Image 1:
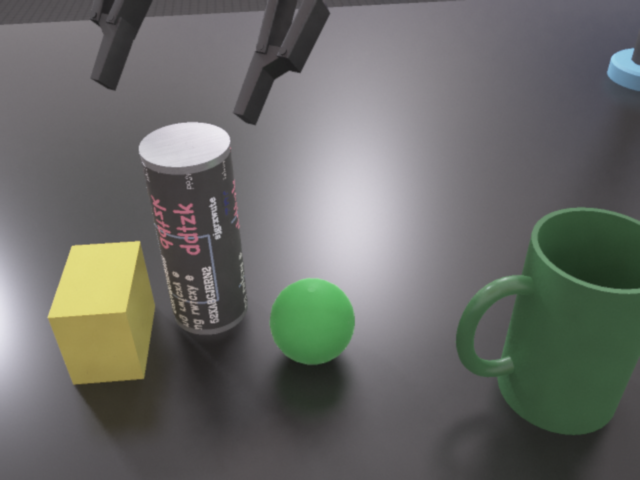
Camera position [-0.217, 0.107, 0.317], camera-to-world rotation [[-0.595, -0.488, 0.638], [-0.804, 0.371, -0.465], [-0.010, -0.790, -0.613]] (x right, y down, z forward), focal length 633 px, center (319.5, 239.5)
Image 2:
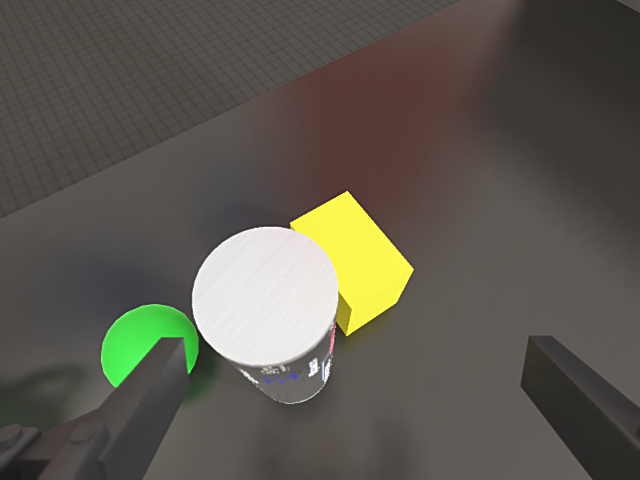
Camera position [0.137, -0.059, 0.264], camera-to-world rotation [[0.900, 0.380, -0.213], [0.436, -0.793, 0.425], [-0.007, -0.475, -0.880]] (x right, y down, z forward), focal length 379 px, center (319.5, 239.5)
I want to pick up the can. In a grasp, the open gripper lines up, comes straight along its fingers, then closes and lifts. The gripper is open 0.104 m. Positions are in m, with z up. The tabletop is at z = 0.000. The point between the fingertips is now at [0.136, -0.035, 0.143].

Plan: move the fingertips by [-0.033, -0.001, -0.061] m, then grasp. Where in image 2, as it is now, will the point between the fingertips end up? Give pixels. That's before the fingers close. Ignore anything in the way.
[279, 358]

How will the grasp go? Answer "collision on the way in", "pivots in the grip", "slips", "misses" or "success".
success

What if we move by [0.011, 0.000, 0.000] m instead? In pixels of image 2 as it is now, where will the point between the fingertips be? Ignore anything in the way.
[389, 379]
